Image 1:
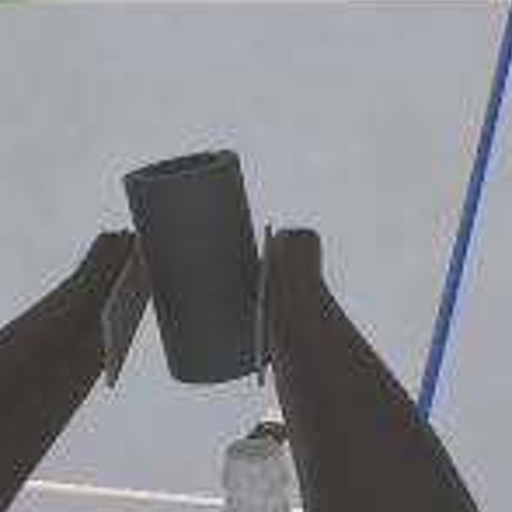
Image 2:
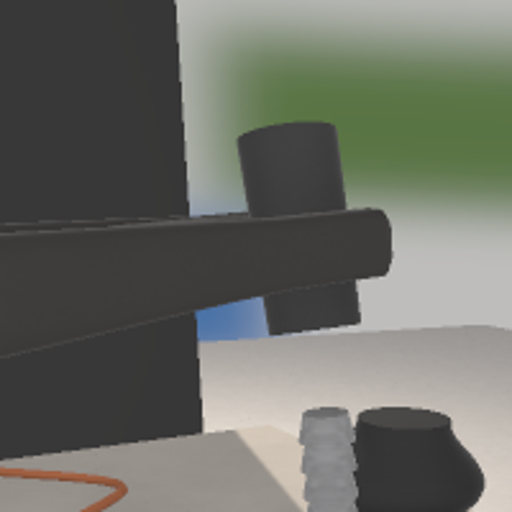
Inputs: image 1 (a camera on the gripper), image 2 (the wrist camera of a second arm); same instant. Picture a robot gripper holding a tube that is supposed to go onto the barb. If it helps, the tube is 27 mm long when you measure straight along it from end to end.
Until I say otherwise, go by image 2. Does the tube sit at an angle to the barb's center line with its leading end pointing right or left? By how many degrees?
5° right

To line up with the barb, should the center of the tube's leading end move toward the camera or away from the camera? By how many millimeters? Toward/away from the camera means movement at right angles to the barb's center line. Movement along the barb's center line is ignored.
3.6 mm toward

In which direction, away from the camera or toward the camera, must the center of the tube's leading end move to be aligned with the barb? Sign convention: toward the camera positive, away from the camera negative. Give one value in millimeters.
+3.6

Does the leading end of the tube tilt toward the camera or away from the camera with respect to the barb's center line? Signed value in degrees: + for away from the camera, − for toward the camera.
-7

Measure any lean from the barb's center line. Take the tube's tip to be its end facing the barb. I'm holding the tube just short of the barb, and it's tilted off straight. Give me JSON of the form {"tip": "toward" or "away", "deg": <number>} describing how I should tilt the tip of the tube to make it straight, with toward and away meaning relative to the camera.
{"tip": "away", "deg": 7}
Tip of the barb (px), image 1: [254, 449]
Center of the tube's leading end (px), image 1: [224, 362]
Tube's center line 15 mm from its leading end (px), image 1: [200, 257]
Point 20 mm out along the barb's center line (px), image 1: [247, 310]
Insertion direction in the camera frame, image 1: [0.04, 0.95, 0.30]
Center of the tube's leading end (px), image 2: [315, 330]
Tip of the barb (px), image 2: [325, 412]
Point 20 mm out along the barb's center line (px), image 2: [317, 280]
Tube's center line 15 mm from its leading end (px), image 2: [300, 226]
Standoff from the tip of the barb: 12.4 mm
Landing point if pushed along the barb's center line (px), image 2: [320, 407]
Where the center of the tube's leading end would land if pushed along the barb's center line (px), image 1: [229, 446]

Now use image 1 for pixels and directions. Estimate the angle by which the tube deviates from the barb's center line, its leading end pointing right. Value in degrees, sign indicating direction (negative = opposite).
+9
